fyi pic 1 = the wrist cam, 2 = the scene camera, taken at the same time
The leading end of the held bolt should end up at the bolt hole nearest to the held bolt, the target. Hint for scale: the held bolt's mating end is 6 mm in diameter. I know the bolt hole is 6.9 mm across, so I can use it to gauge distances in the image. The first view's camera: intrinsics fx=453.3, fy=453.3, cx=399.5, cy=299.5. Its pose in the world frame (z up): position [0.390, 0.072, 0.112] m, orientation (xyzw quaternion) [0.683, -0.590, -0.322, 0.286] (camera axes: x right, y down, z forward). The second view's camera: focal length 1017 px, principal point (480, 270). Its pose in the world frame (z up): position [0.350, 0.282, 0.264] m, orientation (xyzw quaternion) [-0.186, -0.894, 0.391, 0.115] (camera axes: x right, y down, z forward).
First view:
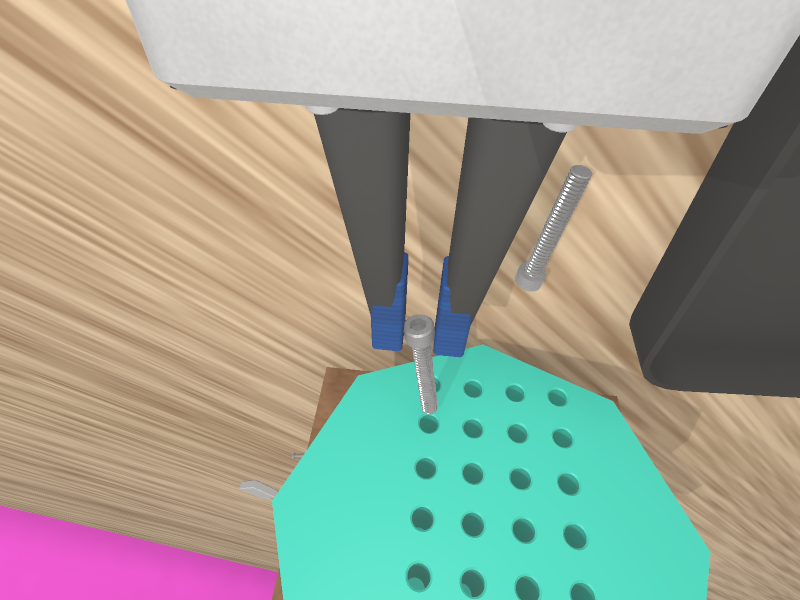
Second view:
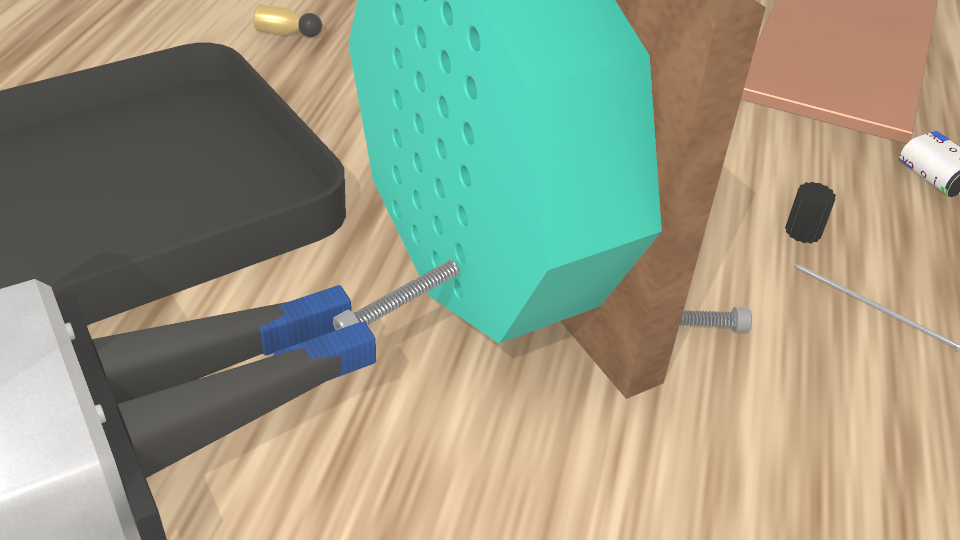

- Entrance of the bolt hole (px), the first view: (429, 423)
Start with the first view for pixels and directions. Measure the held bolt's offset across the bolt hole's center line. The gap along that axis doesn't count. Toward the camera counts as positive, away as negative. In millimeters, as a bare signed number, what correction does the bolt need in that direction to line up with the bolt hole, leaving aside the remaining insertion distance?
5.1
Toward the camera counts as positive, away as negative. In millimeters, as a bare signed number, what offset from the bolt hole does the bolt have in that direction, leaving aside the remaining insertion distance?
-5.1
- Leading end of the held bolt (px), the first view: (429, 407)
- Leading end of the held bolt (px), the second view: (454, 267)
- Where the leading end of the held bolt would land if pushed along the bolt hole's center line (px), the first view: (429, 410)
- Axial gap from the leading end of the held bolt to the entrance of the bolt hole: 1.9 mm
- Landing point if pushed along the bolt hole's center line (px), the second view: (459, 265)
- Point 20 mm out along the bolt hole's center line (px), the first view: (433, 397)
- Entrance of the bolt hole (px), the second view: (459, 253)
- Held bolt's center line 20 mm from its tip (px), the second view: (405, 294)
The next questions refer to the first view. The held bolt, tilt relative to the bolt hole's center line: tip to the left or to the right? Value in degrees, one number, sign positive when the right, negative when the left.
9.1
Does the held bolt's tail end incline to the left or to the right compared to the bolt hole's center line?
Left
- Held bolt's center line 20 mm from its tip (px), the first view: (425, 375)
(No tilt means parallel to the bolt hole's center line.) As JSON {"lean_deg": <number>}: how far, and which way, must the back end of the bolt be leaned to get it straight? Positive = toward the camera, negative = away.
{"lean_deg": 4.7}
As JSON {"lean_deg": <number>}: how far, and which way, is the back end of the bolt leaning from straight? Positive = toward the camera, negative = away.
{"lean_deg": -4.7}
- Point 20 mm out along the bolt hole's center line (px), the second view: (405, 271)
